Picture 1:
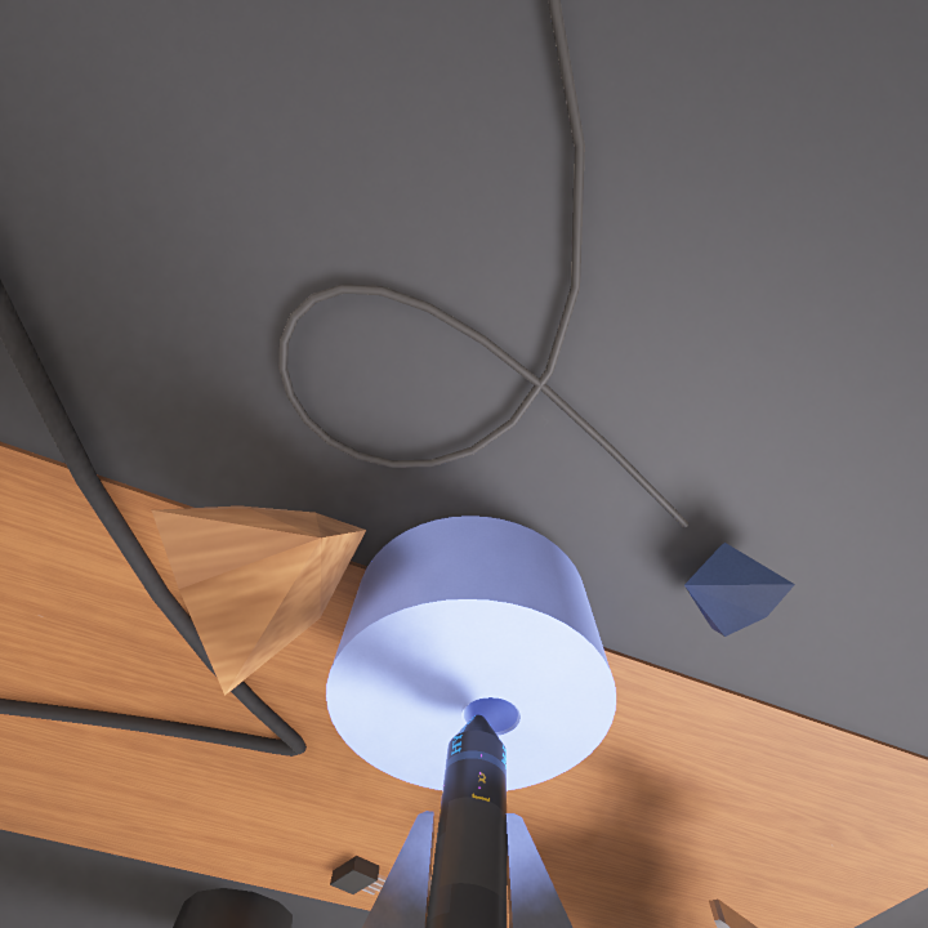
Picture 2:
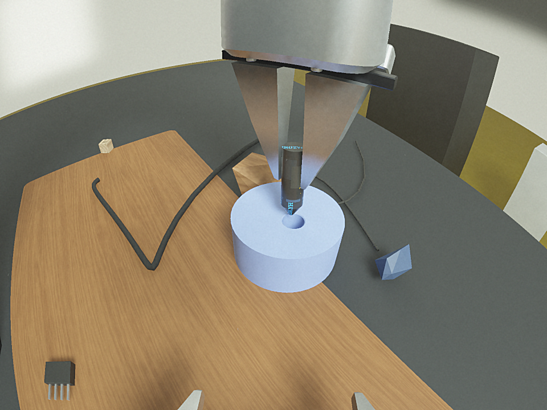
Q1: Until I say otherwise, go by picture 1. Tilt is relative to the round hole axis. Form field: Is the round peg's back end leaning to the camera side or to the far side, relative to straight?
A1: The back end leans 4° to the camera side.

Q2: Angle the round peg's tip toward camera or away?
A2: toward

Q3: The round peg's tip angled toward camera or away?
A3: away

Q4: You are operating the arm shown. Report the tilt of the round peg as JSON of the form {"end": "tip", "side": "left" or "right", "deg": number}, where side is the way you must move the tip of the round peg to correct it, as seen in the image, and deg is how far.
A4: {"end": "tip", "side": "left", "deg": 3}

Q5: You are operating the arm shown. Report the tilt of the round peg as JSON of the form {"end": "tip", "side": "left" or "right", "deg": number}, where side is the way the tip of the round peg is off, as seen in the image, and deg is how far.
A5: {"end": "tip", "side": "right", "deg": 3}

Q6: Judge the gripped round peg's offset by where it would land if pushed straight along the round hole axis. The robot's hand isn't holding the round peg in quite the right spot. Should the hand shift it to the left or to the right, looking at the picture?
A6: It should shift it to the right.

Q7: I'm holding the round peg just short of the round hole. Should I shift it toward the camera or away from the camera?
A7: I should shift it away from the camera.
